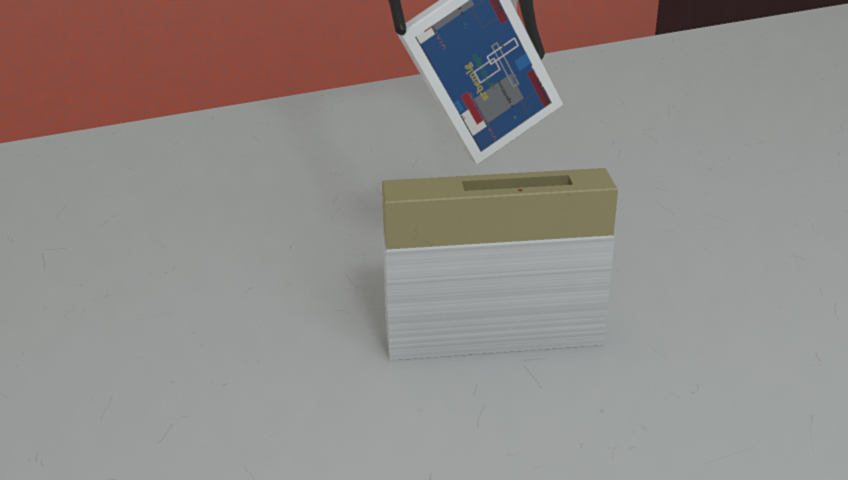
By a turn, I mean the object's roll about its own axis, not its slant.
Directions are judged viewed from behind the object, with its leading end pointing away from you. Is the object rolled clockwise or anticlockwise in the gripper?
Clockwise

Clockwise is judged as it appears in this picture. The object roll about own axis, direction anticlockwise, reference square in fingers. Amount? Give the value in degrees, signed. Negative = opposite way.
-6.7

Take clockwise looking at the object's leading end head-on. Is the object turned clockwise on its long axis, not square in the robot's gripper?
No
